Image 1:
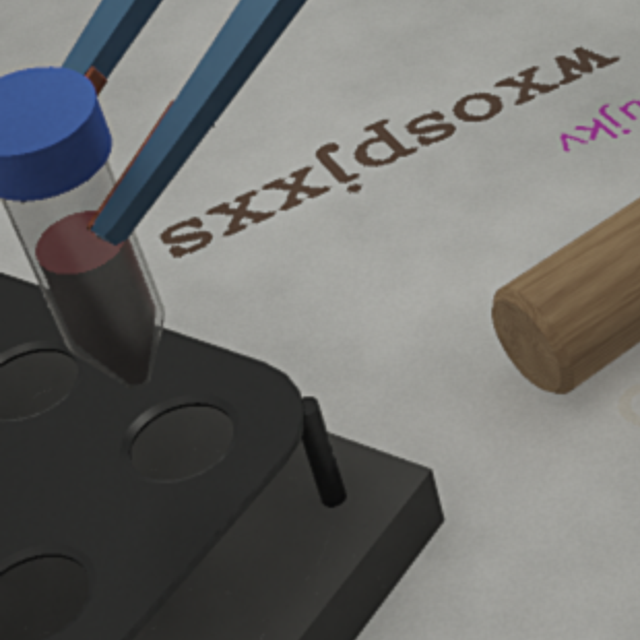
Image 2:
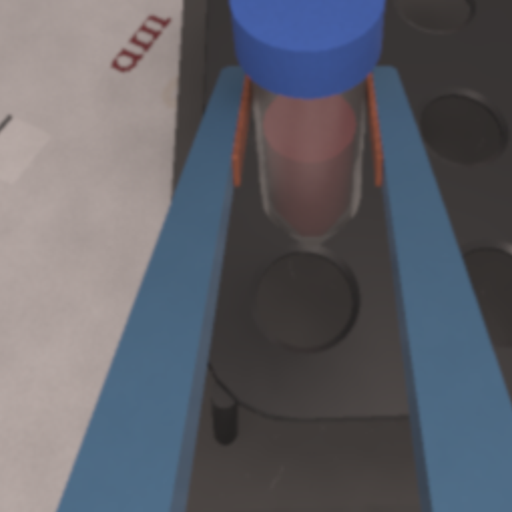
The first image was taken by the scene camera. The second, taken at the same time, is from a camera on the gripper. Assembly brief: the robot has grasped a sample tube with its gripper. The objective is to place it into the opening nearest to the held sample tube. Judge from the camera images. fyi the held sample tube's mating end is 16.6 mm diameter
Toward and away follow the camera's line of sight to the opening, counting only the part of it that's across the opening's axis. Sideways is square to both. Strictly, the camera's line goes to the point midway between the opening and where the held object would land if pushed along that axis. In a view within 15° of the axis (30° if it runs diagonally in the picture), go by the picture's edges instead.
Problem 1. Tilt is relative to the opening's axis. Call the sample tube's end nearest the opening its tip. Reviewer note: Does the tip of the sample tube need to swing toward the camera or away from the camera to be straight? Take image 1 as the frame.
The tip needs to swing 6° toward the camera.
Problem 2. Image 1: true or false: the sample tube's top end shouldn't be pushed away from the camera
false
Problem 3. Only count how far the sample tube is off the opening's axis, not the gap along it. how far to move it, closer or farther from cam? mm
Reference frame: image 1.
farther, 1.8 mm
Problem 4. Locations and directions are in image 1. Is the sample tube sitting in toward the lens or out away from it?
in
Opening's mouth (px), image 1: (180, 437)
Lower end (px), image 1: (138, 380)
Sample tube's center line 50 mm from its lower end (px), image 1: (50, 169)
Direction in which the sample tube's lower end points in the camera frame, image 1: [0.04, 0.72, 0.69]
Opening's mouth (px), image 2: (304, 295)
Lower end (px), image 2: (311, 237)
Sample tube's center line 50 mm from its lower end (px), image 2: (308, 54)
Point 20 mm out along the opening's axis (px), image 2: (312, 250)
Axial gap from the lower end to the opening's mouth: 17.9 mm
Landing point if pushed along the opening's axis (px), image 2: (305, 277)
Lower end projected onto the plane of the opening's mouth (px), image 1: (166, 450)
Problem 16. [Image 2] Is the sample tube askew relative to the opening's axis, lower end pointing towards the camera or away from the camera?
Towards
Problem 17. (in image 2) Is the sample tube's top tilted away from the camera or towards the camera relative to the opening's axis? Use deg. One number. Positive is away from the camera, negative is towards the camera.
3
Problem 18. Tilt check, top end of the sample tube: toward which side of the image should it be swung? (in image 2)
Right
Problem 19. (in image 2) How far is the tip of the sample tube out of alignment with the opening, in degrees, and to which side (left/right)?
5 degrees, right
